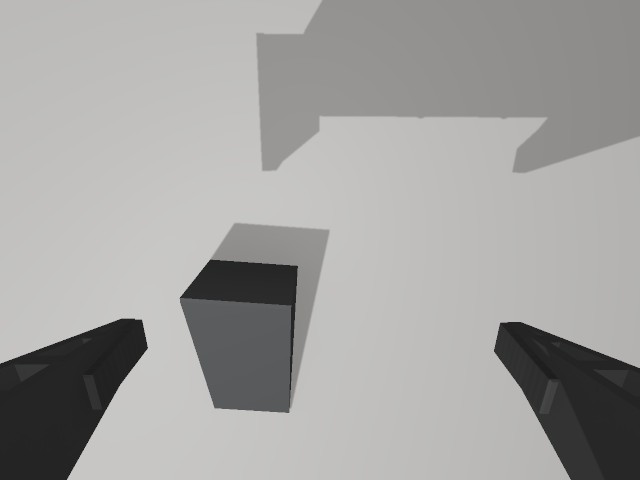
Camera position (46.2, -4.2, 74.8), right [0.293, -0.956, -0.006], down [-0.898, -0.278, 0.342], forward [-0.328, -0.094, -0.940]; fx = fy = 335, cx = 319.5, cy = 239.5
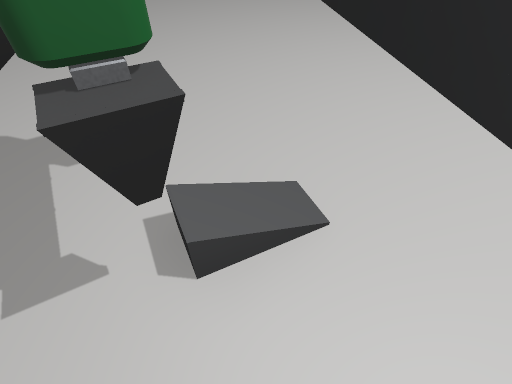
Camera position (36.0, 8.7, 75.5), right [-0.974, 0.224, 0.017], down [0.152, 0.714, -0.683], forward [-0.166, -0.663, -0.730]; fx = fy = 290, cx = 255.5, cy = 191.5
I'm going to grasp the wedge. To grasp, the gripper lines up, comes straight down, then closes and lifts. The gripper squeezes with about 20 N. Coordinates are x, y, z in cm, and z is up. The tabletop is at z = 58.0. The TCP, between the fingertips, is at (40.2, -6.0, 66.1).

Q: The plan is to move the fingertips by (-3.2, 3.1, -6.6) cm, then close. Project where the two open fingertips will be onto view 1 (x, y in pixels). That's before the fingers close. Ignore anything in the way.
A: (142, 290) and (350, 292)

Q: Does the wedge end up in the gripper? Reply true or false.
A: true
